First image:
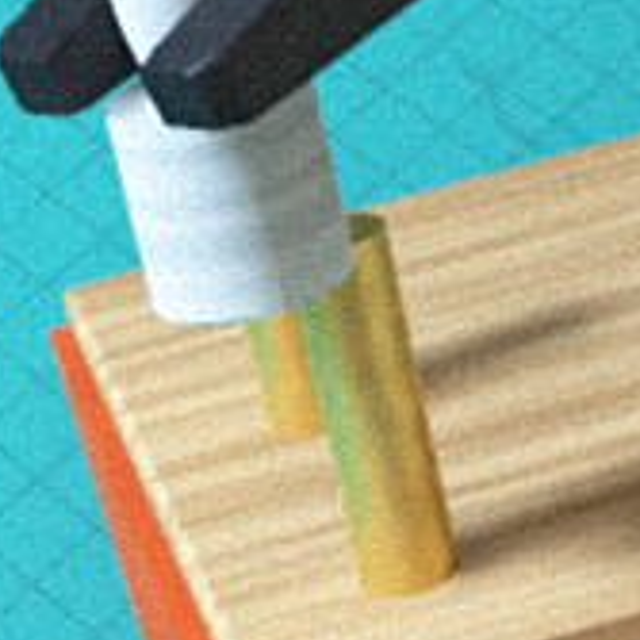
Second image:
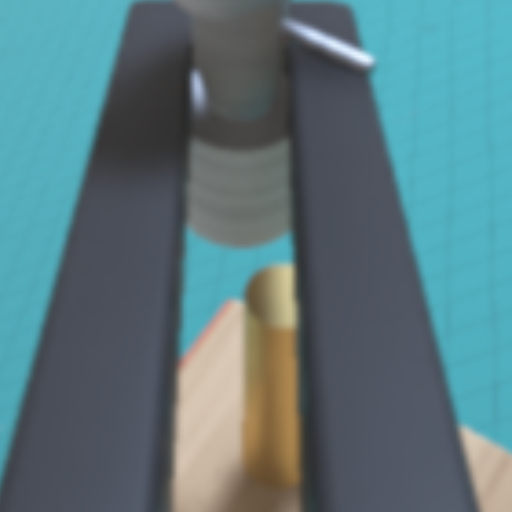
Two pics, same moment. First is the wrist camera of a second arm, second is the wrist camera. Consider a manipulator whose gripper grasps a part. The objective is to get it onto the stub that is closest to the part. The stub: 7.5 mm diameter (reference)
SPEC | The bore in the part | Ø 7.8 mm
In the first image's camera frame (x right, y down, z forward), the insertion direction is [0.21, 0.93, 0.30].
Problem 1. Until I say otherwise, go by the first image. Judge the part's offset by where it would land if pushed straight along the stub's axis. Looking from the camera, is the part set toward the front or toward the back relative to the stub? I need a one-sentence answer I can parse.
It is set toward the front.
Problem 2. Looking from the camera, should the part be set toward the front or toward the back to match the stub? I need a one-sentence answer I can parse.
It should be set toward the back.
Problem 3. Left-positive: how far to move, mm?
-6.1 mm
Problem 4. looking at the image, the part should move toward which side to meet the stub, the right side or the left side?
the right side
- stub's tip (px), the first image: x=333, y=232
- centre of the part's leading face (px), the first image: x=255, y=284
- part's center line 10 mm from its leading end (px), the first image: x=222, y=147
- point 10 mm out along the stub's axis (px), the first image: x=304, y=100
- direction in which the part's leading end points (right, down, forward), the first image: [0.21, 0.93, 0.31]
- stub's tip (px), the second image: x=281, y=295
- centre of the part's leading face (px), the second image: x=240, y=196
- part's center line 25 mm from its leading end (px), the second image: x=240, y=20
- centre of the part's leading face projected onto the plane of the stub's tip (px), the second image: x=240, y=202
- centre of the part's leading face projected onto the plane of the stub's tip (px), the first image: x=258, y=299
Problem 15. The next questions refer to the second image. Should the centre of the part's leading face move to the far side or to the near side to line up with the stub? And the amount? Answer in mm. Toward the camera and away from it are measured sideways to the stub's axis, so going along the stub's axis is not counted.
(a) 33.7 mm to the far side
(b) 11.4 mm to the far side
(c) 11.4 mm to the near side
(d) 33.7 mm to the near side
c
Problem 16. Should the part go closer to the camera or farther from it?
Closer
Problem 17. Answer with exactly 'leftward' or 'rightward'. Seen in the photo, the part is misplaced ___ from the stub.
leftward
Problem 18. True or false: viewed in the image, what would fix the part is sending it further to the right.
True
